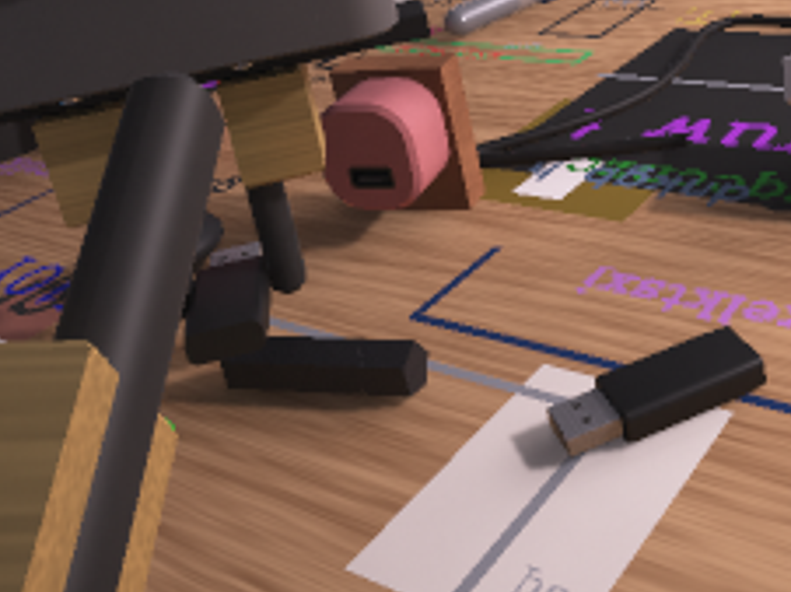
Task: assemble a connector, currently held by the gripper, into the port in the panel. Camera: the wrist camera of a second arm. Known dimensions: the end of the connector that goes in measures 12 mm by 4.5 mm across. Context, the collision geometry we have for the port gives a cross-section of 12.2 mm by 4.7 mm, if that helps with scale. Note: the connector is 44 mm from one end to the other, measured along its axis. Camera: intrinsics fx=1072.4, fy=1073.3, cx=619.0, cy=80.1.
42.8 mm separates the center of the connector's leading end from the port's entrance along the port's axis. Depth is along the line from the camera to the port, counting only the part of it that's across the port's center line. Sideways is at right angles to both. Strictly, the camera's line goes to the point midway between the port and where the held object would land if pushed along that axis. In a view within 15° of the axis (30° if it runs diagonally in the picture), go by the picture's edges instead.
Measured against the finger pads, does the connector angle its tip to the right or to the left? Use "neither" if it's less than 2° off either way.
neither

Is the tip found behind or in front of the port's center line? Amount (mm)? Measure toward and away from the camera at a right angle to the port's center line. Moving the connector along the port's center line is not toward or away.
Behind, 12.6 mm

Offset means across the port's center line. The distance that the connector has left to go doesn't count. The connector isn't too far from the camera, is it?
Yes, it is.

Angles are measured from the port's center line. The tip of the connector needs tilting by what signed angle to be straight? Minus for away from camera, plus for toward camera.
+27°

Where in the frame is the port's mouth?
(371, 177)

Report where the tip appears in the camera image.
(237, 254)

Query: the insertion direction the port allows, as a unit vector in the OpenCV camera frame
[0.26, -0.38, 0.89]

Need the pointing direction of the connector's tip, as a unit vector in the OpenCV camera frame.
[-0.27, -0.28, 0.92]

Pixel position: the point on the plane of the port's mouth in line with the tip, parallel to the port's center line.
(322, 177)

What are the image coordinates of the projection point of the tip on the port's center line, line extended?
(291, 255)

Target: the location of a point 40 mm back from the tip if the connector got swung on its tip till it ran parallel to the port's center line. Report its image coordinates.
(133, 348)
